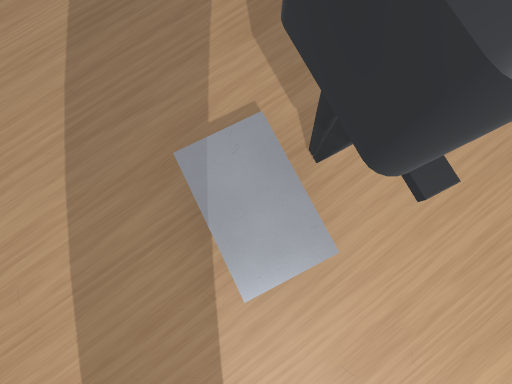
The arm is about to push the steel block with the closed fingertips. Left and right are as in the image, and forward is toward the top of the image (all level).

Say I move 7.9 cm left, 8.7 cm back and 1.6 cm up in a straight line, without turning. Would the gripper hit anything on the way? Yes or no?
Yes
